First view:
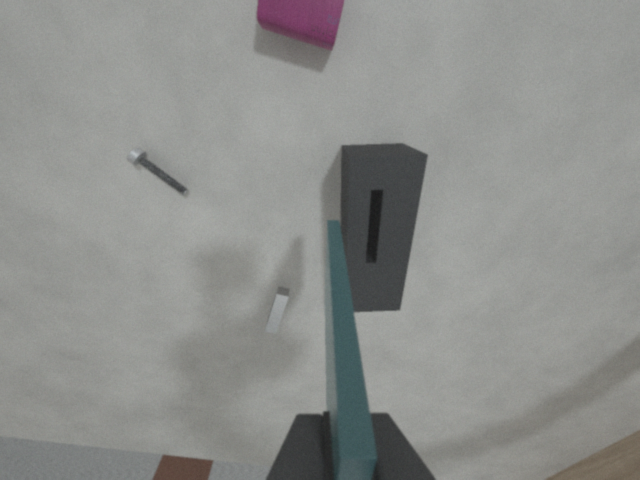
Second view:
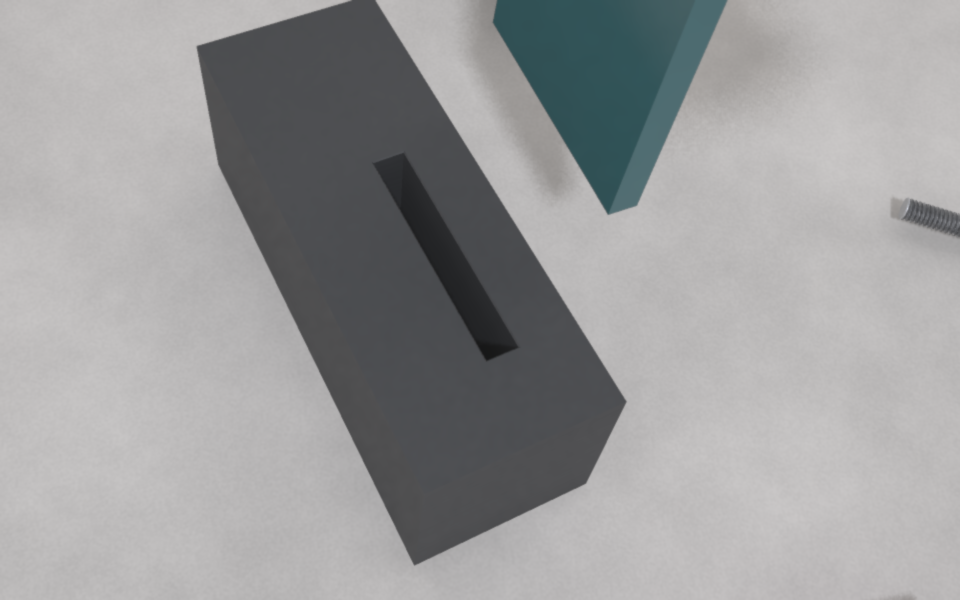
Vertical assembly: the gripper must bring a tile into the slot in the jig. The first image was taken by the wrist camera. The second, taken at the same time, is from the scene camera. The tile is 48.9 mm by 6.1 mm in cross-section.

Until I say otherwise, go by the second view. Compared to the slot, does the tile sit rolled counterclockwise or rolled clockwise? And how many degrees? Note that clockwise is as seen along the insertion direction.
clockwise, 3°

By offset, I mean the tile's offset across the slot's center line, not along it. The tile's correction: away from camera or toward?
Toward the camera.

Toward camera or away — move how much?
22.3 mm toward the camera.
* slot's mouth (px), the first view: (373, 229)
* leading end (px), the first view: (331, 261)
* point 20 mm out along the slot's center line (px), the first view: (382, 246)
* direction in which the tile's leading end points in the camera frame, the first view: [0.00, -0.47, 0.88]
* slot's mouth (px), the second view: (442, 250)
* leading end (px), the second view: (561, 110)
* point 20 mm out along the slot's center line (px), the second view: (450, 189)
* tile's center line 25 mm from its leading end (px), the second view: (590, 14)
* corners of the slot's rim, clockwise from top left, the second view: (373, 162), (403, 151), (518, 346), (486, 360)
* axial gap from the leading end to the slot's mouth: 20.6 mm
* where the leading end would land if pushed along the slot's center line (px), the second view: (545, 176)
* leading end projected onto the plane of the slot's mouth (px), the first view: (328, 242)

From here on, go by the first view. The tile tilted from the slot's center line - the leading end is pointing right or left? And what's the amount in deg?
right, 1°
